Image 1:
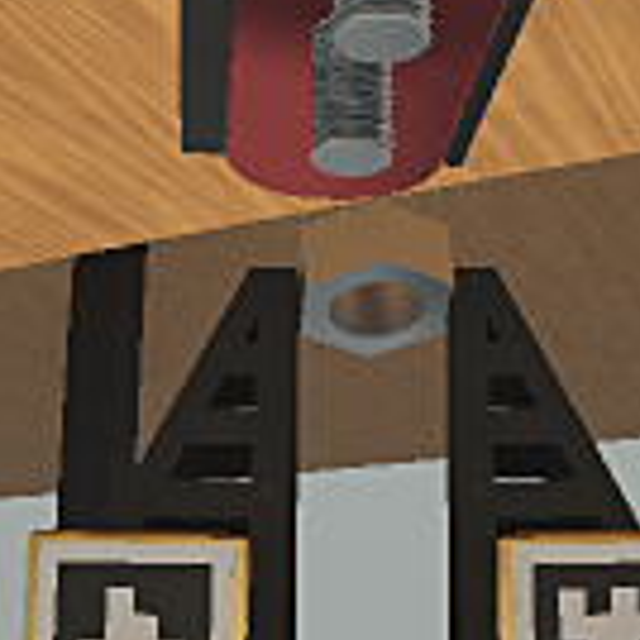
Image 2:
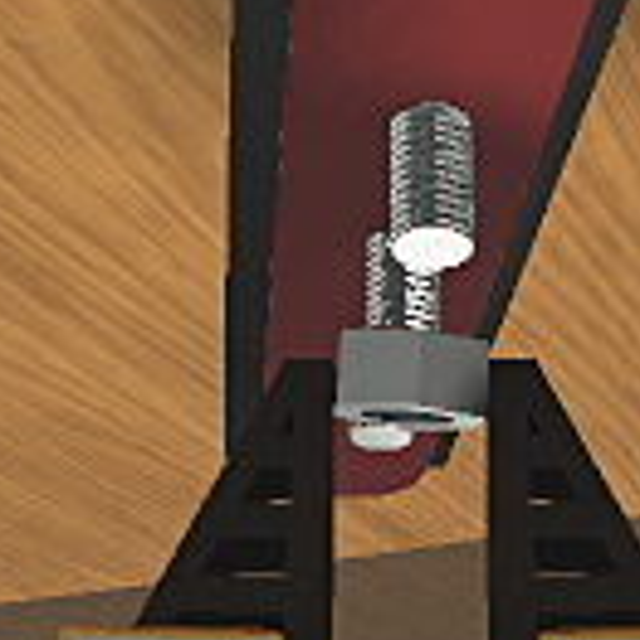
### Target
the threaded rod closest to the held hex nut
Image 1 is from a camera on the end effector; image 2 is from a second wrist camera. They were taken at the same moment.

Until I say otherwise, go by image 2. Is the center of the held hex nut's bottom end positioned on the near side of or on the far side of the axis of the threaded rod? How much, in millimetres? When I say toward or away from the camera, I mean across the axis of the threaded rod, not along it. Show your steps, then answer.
Image 2: leading end at (412, 341), threaded rod at (432, 248)
Image 1: leading end at (370, 248), threaded rod at (351, 160)
Let g be the gap along the axis, d the offset away from image 2's camera, and s the offset to the right in image 2
s ≈ -1.7 mm
In image 2 it looks 8.2 mm out along the axis: 0.86 g + 0.51 d = 8.2
In image 1 it looks 7.9 mm out along the axis: 0.91 g - 0.42 d + 0.01 s = 7.9
Solving: g = 9.1 mm, d = 0.8 mm
Answer: 0.8 mm to the far side
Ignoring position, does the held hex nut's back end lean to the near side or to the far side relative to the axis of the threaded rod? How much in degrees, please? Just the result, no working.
16° to the far side
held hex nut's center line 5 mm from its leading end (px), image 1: (374, 293)
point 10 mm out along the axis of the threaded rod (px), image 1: (350, 261)
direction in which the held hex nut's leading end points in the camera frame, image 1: [-0.08, -0.82, 0.56]
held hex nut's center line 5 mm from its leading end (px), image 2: (408, 397)
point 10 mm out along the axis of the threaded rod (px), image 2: (432, 346)
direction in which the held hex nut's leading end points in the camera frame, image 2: [0.08, -0.99, 0.15]
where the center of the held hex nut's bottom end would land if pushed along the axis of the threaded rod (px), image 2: (412, 253)
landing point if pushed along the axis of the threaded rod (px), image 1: (370, 156)
